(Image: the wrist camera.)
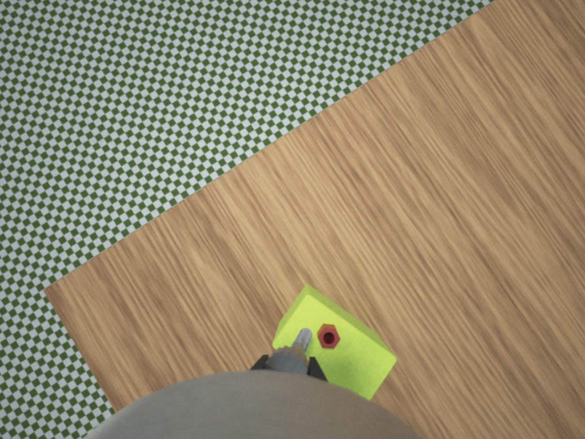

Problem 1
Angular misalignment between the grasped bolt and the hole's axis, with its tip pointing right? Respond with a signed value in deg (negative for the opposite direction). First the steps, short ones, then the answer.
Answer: Tip at (305, 333)
30 mm back along its center line: (295, 355)
If it were straight, that would be at (306, 356)
The difference has a component of 11.1 px left
At about 2.08 px/mm, that's 11.1 / 2.08 = 5.3 mm
Its rear end leans asin(5.3 / 30) = 10° that way, so its tip points right
So: +10
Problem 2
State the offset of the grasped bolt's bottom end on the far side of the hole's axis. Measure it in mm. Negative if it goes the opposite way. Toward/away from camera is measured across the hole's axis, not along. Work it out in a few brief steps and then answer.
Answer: Tip at (305, 333), hole at (328, 338)
Gap along the axis ≈ 26.2 mm
Pushed straight in, it lands at (305, 320)
Its miss has a component of 20.9 px towards the camera
Scale that way ≈ 1.45 px/mm
Offset = 20.9 / 1.45 = 14.4 mm
So: -14.4
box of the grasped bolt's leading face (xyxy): [299, 327, 312, 340]
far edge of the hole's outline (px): (329, 344)
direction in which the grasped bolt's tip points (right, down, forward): [0.18, 0.05, 0.98]
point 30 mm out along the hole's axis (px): (334, 357)
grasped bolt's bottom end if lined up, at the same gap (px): (333, 354)
